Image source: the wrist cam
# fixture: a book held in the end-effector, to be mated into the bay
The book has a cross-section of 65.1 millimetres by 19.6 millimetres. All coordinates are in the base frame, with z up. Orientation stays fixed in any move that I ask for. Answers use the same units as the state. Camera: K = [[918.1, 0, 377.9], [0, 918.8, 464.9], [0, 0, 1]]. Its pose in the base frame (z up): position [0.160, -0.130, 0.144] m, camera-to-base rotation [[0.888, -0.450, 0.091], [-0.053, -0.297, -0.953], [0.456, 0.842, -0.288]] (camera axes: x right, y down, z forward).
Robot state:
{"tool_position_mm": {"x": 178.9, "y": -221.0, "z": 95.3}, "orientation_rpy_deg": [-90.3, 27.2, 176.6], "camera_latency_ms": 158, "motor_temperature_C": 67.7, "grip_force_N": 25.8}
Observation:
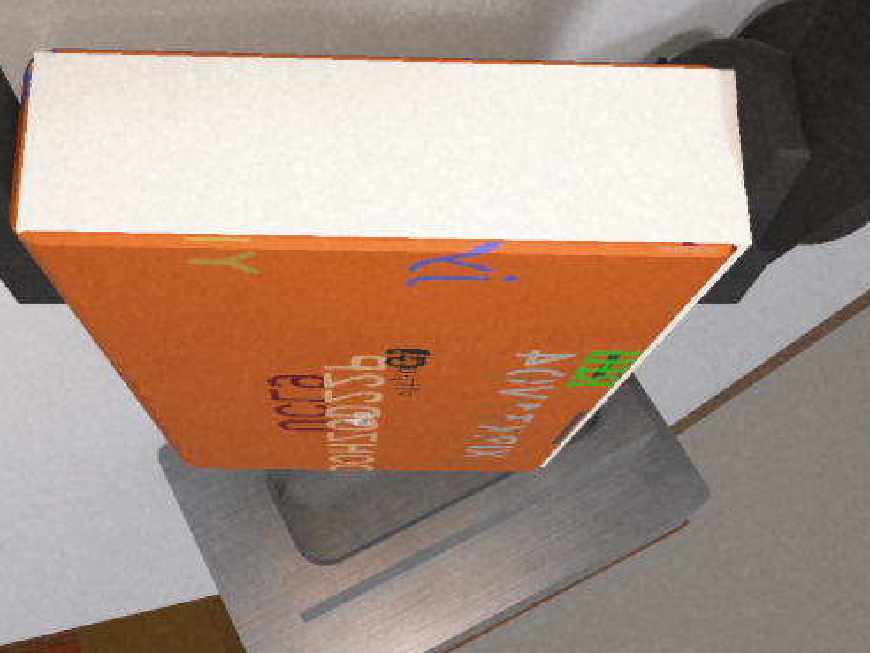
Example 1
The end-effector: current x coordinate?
178.9
